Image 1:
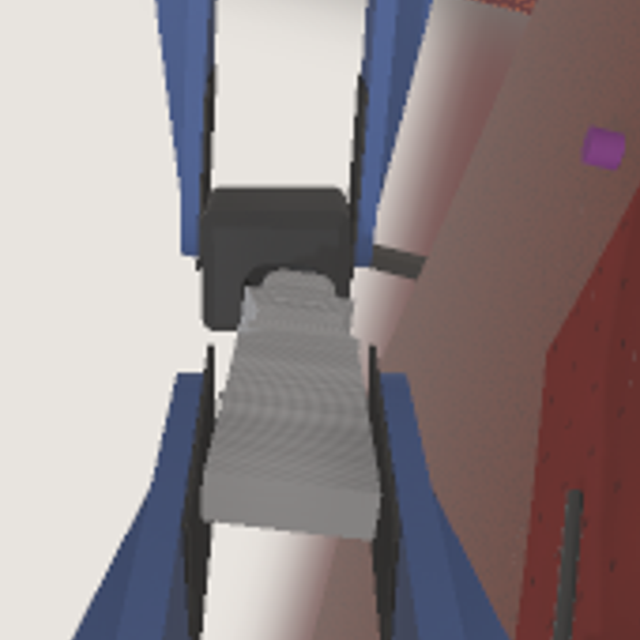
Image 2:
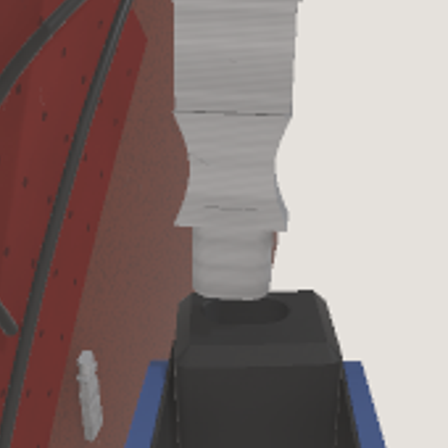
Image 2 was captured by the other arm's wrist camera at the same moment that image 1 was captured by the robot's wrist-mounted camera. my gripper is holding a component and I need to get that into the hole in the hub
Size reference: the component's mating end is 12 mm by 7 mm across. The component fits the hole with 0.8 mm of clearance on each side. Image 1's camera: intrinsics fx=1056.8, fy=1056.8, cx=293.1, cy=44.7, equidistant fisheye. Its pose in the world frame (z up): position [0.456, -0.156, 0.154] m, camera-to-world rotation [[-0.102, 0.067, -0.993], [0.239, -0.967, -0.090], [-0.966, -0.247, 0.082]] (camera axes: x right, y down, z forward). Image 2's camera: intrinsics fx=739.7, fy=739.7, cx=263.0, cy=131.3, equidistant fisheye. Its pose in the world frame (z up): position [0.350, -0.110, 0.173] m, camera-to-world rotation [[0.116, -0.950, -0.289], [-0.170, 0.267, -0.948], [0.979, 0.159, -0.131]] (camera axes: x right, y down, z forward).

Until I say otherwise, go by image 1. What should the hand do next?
Twist the component 7.2 deg anticlockwise, as seen from its back end. Move the component 2 mm to the left and 1 mm further from the camera. Then push it straight in.
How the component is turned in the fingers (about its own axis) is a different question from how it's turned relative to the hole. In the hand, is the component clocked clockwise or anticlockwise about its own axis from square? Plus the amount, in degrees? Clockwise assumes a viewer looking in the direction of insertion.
7.2 deg clockwise
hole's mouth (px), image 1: (284, 290)
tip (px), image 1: (298, 291)
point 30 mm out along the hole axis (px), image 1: (282, 359)
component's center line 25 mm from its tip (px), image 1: (296, 347)
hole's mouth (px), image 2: (245, 309)
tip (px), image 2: (231, 288)
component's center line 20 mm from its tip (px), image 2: (233, 165)
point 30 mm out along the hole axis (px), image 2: (246, 125)
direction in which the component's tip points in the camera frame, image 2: [-0.03, 0.96, 0.28]
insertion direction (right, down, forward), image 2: [-0.01, 0.96, 0.27]
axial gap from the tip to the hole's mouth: 5 mm
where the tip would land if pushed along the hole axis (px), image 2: (231, 313)
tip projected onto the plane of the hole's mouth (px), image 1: (298, 282)
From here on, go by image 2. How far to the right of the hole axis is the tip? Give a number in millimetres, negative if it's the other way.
-2
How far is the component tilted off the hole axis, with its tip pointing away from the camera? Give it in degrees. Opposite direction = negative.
0.3
